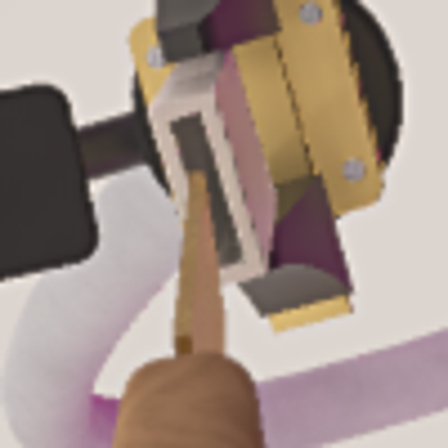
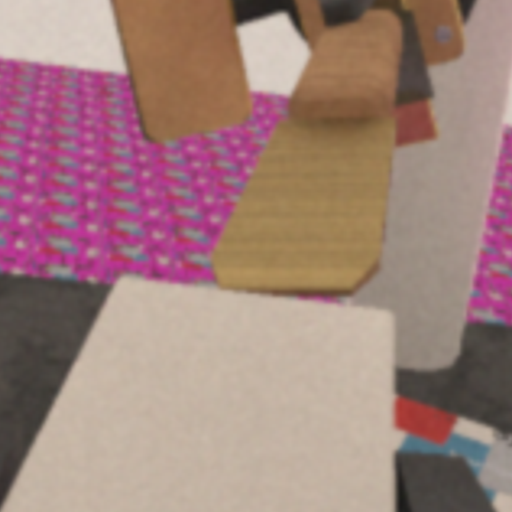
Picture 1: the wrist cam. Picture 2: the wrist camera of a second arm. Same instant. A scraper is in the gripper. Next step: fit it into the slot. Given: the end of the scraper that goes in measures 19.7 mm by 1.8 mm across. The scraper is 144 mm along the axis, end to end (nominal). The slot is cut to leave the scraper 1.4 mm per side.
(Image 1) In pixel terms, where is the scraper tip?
(209, 227)
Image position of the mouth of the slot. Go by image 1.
(208, 192)
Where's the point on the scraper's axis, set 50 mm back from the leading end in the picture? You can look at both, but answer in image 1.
(201, 361)
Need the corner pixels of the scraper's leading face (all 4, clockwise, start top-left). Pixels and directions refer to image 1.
(198, 176), (204, 175), (220, 277), (213, 278)
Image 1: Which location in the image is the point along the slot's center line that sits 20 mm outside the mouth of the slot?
(196, 227)
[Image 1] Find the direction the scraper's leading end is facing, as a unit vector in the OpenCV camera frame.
[-0.02, -0.28, 0.96]
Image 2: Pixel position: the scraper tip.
(285, 292)
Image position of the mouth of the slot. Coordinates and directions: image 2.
(250, 336)
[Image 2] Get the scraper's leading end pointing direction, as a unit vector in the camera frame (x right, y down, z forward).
[-0.18, 0.22, -0.96]
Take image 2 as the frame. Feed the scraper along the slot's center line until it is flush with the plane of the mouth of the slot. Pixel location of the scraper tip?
(276, 341)
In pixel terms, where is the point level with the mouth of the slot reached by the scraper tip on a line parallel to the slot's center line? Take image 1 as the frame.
(214, 209)
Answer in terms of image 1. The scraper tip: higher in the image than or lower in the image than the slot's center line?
lower
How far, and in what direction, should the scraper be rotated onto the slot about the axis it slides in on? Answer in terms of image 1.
8 degrees counterclockwise
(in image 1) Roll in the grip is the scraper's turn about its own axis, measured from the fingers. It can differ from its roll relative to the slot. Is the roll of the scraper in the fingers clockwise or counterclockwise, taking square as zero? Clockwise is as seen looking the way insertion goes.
counterclockwise
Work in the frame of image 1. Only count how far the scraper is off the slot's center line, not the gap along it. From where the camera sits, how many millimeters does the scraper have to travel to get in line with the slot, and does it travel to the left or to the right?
0.9 mm, to the left
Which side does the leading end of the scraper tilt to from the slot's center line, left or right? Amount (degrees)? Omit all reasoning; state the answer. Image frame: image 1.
left, 3 degrees
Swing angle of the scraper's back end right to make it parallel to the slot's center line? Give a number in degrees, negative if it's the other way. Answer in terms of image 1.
-3
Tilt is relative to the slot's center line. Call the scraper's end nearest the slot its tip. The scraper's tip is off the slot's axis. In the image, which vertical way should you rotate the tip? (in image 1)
Down
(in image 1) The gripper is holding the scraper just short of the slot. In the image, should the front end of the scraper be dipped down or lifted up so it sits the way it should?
down
